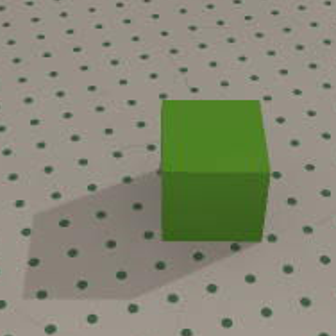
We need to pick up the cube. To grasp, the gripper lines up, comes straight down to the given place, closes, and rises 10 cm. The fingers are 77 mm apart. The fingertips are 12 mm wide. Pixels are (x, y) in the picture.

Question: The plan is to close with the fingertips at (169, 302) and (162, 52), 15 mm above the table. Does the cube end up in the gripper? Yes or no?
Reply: Yes
